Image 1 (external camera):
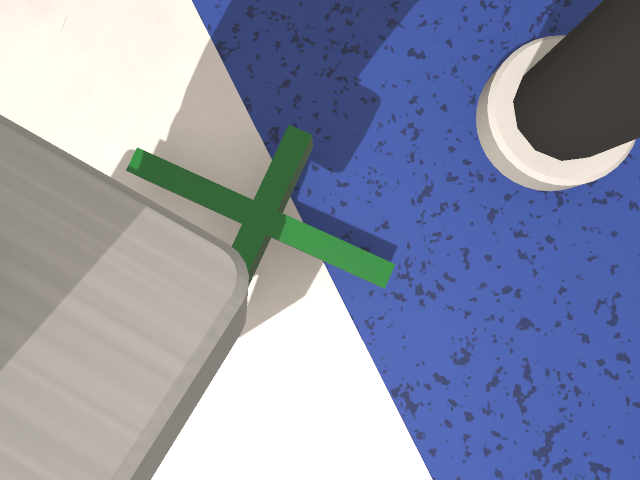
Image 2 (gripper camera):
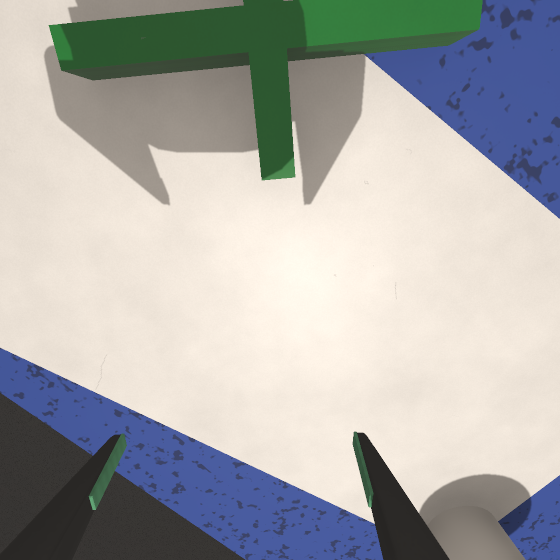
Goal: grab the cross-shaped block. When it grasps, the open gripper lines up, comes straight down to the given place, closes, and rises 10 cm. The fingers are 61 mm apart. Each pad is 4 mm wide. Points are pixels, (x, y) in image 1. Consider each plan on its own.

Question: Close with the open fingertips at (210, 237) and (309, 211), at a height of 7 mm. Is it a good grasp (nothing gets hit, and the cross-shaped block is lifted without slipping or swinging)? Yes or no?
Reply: Yes

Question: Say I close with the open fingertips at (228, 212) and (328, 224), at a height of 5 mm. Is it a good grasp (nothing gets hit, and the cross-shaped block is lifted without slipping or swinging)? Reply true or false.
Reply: false

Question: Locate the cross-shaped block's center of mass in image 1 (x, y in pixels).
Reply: (262, 219)
